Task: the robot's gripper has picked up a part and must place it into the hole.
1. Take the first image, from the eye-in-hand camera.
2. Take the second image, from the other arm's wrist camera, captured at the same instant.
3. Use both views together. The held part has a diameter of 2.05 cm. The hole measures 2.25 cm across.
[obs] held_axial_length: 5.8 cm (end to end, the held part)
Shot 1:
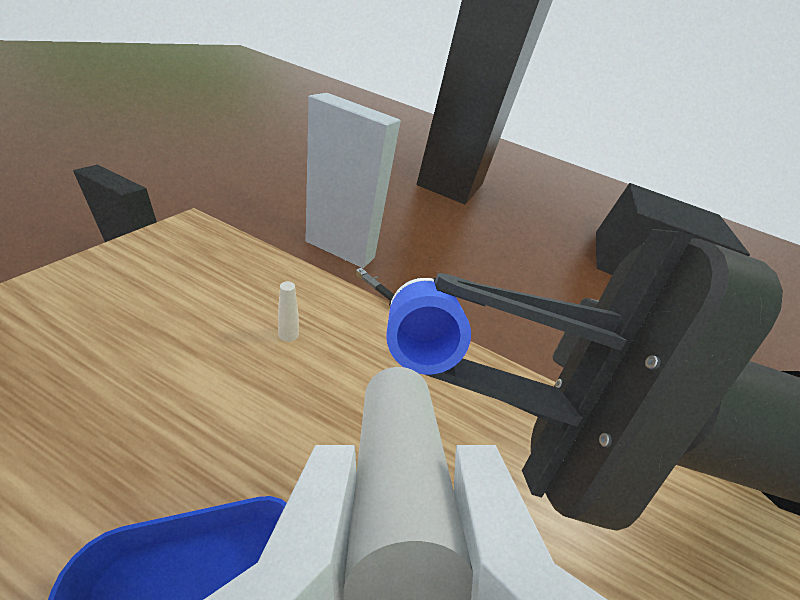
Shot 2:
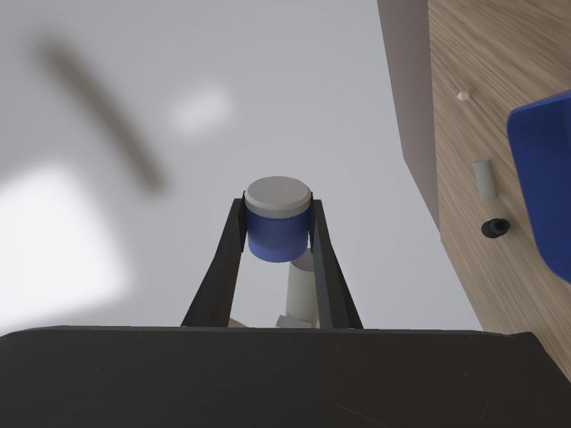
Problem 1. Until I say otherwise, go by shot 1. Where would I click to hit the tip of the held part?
[397, 396]

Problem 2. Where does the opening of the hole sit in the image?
[428, 336]

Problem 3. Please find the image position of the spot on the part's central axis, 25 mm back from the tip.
[400, 449]

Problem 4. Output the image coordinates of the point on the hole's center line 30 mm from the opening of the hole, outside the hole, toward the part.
[436, 379]

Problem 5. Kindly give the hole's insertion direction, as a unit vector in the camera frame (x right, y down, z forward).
[0.00, -0.30, 0.95]

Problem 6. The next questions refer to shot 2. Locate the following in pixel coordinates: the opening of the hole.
[278, 242]

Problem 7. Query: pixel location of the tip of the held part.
[308, 259]

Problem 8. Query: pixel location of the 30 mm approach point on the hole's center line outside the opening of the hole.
[278, 284]

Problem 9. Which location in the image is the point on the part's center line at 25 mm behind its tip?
[304, 291]

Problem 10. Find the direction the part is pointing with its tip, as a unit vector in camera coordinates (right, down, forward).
[0.06, -0.86, -0.51]

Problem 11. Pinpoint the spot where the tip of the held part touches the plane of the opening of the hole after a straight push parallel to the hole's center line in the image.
[310, 235]

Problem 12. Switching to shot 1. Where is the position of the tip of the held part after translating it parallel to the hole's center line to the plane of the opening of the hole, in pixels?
[398, 371]

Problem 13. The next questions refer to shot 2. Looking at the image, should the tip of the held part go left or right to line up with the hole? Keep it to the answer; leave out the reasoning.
left

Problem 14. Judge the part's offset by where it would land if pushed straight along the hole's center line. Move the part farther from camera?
No

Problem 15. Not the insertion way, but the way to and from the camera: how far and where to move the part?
7 mm closer to the camera

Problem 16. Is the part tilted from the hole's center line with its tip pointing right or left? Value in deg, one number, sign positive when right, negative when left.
2.5

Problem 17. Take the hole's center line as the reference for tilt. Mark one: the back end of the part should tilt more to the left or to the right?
right

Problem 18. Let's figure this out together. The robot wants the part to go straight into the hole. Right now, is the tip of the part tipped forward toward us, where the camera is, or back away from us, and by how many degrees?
Back away from us, 2.6 degrees.

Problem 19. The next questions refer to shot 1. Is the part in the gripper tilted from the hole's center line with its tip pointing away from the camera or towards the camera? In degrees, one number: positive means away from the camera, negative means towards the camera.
1.5
